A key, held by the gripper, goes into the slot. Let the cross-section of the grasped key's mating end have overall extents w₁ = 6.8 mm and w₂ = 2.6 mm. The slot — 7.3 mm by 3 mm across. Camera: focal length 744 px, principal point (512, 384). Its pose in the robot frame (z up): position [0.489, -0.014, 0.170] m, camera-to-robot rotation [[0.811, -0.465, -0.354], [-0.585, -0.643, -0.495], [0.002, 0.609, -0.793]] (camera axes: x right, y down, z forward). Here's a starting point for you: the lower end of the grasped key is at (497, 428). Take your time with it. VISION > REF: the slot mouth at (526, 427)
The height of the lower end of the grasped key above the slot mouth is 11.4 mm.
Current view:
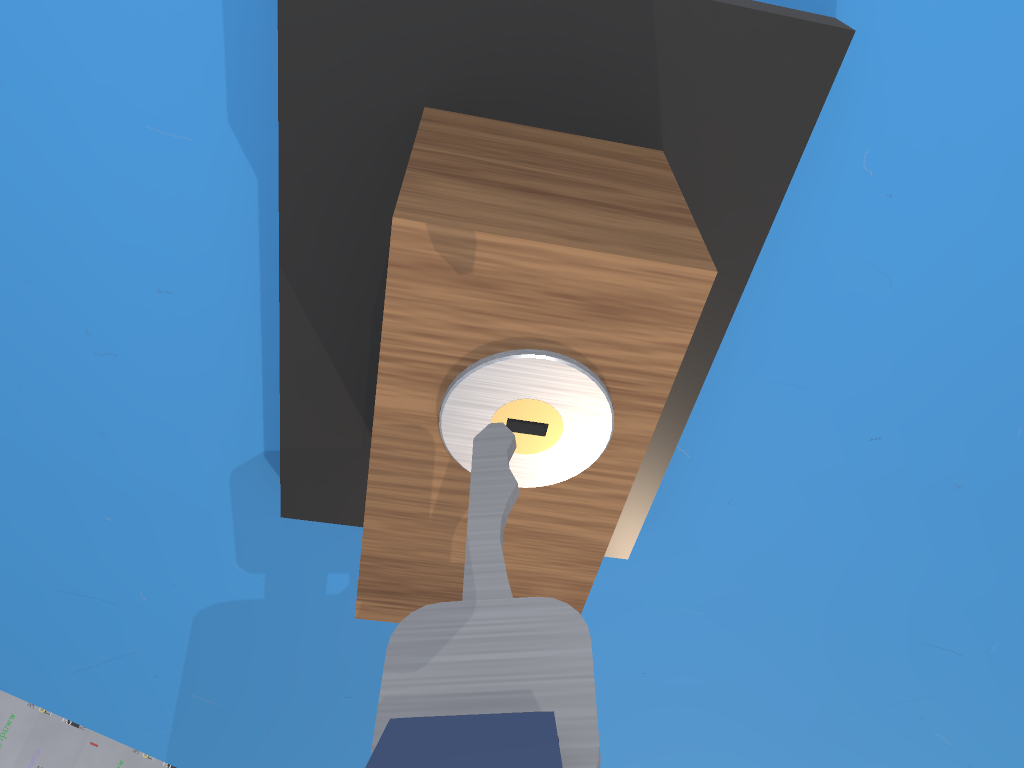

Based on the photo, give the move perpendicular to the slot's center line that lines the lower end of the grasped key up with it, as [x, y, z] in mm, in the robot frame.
[-1.6, -10.6, 0.0]
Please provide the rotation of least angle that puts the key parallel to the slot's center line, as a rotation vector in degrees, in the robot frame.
[-2, 2, 0]
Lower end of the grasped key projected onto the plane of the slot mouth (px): (498, 384)
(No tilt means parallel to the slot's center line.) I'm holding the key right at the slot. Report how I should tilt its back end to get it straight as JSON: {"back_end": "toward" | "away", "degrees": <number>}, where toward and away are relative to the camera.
{"back_end": "toward", "degrees": 3}
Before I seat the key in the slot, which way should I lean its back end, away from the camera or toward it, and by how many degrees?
Toward the camera, by 3 degrees.
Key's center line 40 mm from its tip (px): (489, 670)
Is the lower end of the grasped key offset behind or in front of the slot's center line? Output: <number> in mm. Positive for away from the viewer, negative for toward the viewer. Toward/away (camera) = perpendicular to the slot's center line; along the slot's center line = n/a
-9.6
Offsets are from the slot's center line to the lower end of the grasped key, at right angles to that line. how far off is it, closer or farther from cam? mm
closer, 9.6 mm
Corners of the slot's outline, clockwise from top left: (507, 417), (548, 423), (545, 436), (504, 430)
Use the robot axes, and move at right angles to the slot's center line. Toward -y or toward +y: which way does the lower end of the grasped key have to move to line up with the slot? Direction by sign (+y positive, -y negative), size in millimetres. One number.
-10.6
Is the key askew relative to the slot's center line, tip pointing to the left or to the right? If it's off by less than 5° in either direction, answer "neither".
neither
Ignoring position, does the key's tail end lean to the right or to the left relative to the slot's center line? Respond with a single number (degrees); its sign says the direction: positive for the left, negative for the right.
1
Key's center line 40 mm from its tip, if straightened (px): (492, 661)
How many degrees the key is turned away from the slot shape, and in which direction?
17° counterclockwise
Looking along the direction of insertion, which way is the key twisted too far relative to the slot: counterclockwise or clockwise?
counterclockwise
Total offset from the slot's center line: 10.7 mm
